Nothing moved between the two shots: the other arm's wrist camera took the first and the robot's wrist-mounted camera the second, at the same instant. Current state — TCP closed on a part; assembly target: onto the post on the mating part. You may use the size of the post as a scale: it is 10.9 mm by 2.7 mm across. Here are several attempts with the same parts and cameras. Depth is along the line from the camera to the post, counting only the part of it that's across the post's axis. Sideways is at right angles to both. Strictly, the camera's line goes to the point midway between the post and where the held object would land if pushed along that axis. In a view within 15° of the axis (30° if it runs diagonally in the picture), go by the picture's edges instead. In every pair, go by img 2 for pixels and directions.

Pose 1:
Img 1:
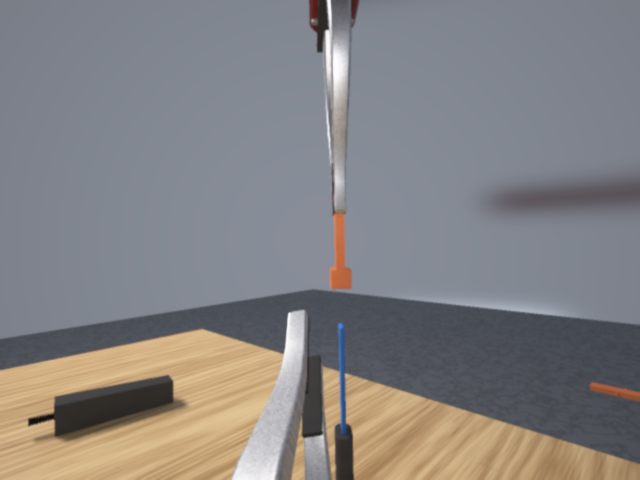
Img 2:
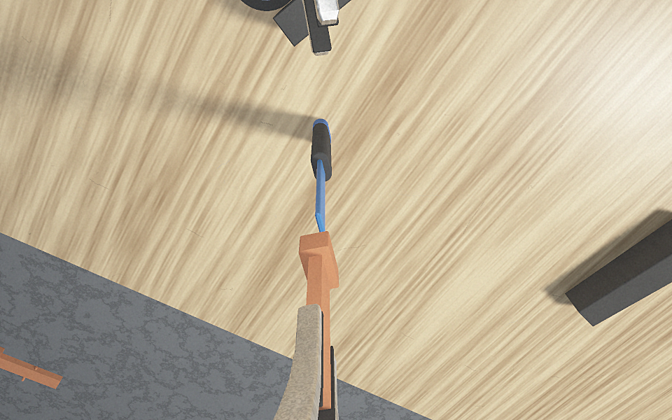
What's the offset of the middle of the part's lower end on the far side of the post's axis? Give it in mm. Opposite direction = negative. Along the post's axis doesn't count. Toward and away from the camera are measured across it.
0.0
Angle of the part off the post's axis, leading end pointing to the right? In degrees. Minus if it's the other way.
0
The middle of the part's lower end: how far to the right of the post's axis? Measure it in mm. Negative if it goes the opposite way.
0.0

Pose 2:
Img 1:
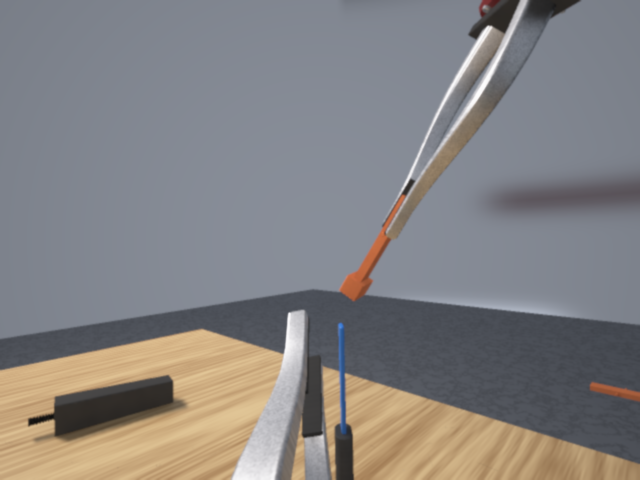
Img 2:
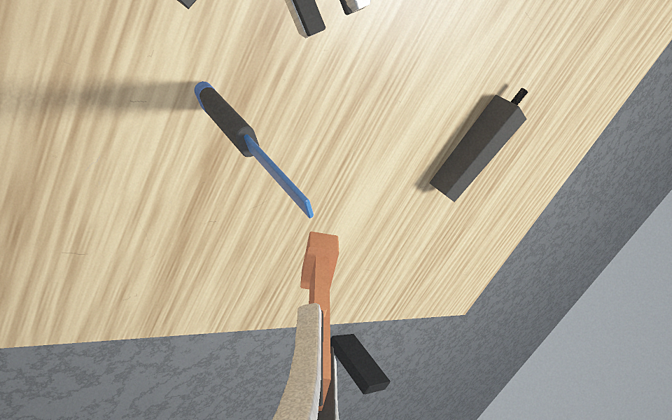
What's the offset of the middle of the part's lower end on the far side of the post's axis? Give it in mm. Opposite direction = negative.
3.0
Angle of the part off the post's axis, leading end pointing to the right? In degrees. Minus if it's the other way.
21
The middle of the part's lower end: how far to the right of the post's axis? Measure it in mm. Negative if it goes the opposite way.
-8.7

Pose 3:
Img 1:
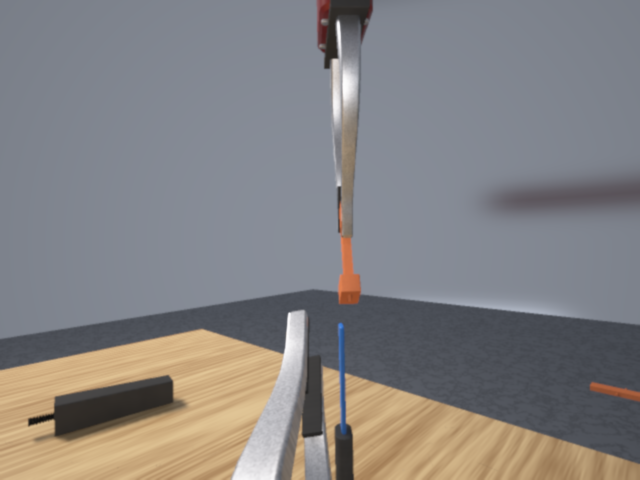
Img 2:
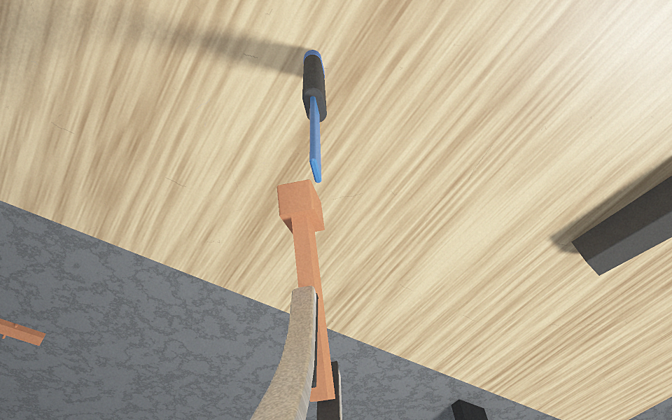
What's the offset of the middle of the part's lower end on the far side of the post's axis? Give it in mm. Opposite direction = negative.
-0.5
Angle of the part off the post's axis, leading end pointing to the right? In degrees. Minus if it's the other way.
-7
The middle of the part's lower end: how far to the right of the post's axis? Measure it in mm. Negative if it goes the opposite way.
-5.5

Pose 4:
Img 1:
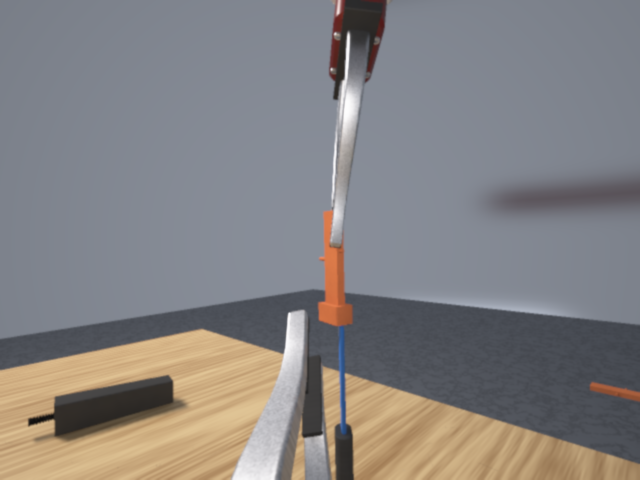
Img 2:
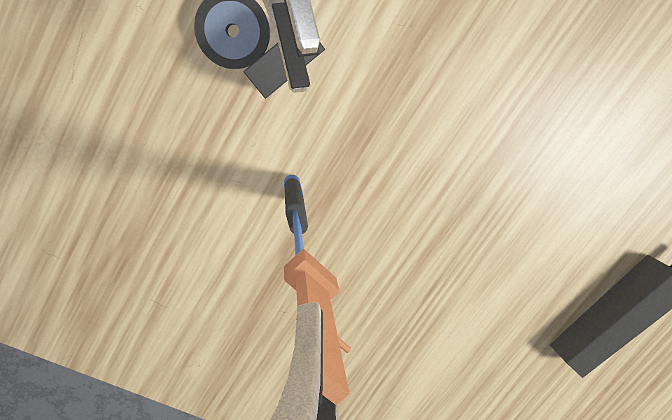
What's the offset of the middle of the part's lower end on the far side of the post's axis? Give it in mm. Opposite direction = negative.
-0.6
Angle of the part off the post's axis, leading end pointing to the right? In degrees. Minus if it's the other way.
0
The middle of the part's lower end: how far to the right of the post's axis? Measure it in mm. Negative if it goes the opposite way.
3.4
